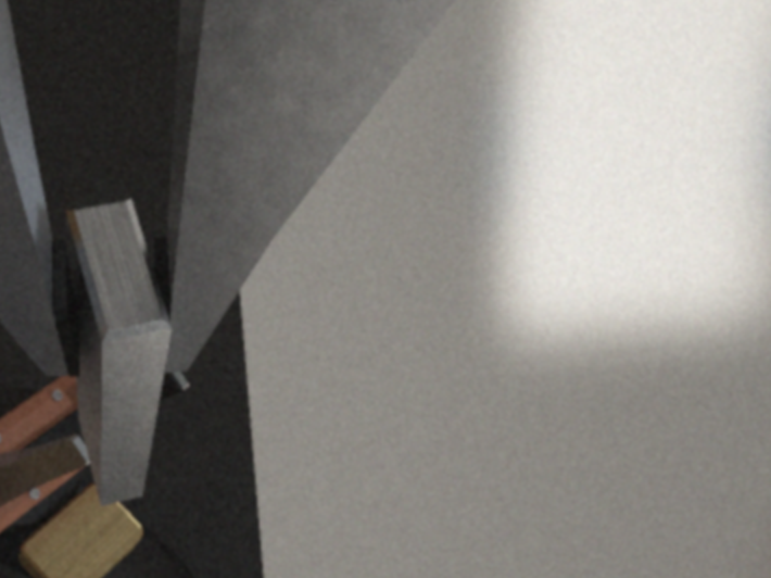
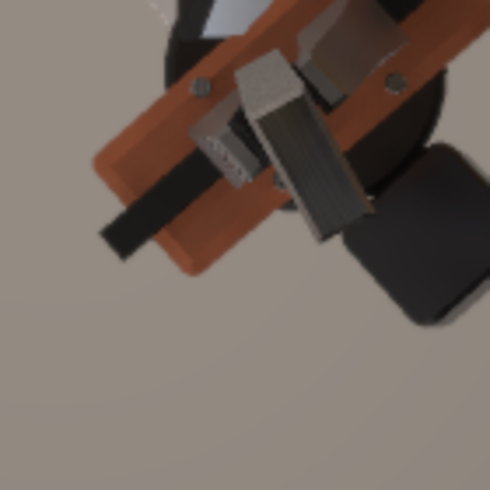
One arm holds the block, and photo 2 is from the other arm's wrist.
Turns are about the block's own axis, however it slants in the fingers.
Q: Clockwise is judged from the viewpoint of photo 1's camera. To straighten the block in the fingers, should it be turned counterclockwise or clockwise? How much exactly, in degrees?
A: clockwise, 13 degrees
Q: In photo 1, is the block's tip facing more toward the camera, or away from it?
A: away
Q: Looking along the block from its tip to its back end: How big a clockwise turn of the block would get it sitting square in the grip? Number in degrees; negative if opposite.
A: -13
